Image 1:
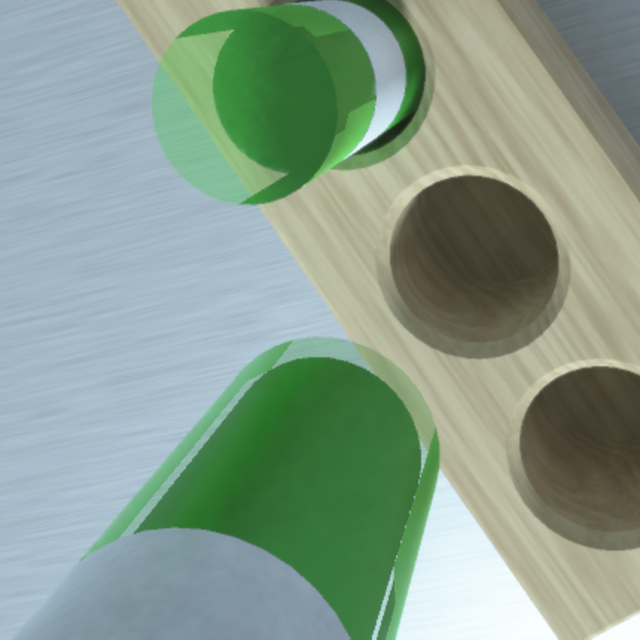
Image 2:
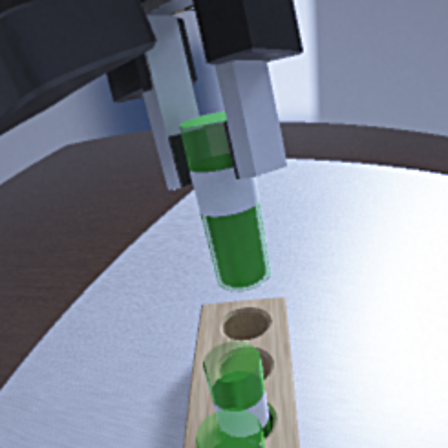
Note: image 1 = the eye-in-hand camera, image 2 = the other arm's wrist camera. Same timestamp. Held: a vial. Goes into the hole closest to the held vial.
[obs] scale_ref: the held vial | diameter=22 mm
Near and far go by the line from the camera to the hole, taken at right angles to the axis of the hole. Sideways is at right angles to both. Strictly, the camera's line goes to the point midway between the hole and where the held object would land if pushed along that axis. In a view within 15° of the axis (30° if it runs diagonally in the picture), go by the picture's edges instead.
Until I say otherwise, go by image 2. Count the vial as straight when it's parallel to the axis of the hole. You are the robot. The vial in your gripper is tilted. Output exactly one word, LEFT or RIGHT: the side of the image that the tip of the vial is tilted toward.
RIGHT
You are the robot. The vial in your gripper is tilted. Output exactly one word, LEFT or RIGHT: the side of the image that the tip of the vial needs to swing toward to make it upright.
LEFT
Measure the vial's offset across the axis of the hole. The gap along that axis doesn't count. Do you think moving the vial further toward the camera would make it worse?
Yes
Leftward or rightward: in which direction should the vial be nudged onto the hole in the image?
Leftward
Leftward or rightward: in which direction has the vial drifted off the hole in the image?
Rightward
